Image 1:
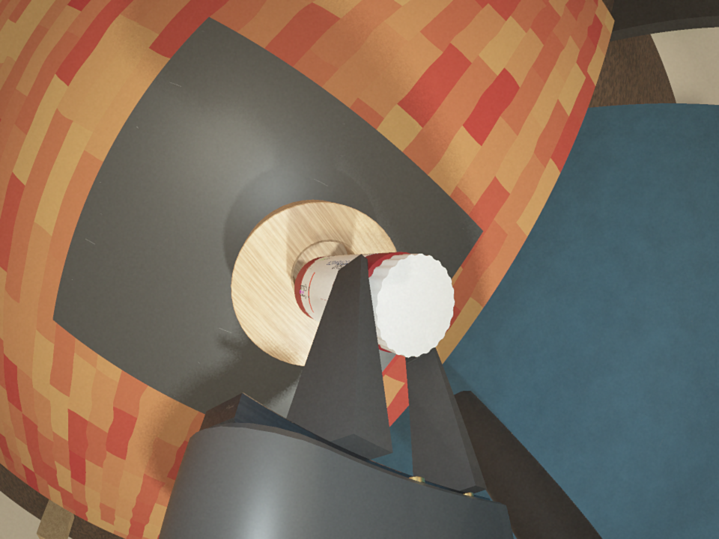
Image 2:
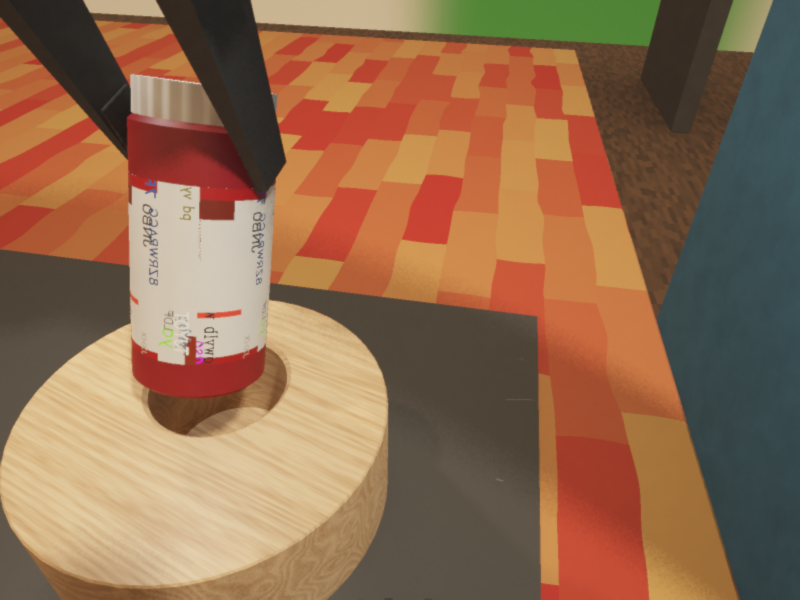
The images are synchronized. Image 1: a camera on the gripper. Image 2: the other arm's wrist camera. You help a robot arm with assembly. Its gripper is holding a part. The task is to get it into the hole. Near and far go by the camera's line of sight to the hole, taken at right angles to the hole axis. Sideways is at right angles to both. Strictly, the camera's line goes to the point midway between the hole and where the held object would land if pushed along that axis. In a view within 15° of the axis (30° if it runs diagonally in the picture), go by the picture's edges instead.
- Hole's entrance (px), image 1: [328, 276]
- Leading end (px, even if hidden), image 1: [324, 288]
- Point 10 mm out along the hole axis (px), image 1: [330, 280]
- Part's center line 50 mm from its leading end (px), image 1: [354, 294]
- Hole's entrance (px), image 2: [218, 380]
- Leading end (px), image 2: [200, 370]
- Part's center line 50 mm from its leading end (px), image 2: [203, 253]
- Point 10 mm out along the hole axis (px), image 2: [214, 363]
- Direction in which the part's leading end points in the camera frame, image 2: [-0.13, 0.94, 0.31]
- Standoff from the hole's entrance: 13.3 mm
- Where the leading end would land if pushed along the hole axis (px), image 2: [206, 392]
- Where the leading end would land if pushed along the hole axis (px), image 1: [321, 283]
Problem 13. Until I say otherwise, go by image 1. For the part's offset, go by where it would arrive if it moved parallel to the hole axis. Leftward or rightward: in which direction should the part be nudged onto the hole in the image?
Rightward
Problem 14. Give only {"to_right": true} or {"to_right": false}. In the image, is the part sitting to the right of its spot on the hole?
{"to_right": false}
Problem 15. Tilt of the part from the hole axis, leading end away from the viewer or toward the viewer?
Away
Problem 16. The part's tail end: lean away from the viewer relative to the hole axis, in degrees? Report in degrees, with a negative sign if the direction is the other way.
-6
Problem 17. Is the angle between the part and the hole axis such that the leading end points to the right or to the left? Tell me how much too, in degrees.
Left, 18°
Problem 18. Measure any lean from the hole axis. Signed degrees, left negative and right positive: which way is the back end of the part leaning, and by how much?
+18°
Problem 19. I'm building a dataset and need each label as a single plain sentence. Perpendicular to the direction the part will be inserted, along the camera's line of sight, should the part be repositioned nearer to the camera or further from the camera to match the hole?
It should be repositioned nearer to the camera.
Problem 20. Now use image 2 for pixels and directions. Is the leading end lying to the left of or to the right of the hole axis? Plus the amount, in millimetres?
Left, 5.8 mm
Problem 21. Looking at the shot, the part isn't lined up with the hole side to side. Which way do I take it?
Right
